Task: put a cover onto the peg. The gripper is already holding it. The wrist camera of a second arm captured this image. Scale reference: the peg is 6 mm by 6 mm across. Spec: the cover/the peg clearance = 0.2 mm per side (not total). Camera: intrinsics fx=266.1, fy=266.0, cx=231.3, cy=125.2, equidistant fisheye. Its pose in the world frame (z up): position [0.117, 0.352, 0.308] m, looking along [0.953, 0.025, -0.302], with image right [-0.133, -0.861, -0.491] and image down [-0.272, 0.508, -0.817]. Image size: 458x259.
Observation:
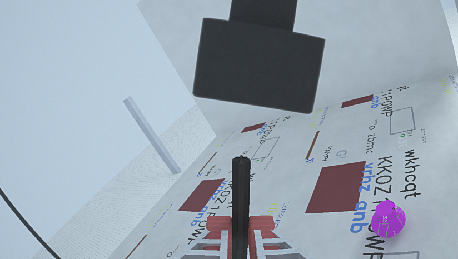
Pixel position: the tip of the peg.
(241, 156)

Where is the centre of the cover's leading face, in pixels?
(249, 96)

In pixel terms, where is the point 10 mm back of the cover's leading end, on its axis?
(259, 36)

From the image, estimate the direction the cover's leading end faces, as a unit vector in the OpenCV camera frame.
[-0.15, 0.96, 0.24]

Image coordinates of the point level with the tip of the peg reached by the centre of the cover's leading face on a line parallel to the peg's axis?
(246, 224)

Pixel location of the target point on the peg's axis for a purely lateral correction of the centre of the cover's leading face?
(242, 78)

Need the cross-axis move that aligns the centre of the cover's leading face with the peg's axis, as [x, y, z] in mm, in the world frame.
[36.8, -4.0, -3.3]

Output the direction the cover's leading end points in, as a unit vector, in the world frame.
[-0.01, 0.62, -0.78]

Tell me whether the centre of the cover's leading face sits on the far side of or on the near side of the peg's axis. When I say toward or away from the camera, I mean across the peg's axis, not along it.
near side

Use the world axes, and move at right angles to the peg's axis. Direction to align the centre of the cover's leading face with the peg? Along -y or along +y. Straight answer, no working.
-y

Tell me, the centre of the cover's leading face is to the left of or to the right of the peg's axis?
right

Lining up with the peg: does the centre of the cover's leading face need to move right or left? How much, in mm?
2 mm left

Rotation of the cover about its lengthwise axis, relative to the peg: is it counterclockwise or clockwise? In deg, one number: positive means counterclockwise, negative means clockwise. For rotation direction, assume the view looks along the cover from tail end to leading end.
0.0

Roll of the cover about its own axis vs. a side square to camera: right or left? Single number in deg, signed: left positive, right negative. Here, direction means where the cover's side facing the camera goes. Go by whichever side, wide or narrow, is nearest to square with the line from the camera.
-5.1

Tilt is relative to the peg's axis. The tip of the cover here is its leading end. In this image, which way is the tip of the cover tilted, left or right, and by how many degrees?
Left, 8.5 degrees

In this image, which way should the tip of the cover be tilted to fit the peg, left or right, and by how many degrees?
Right, 8.5 degrees
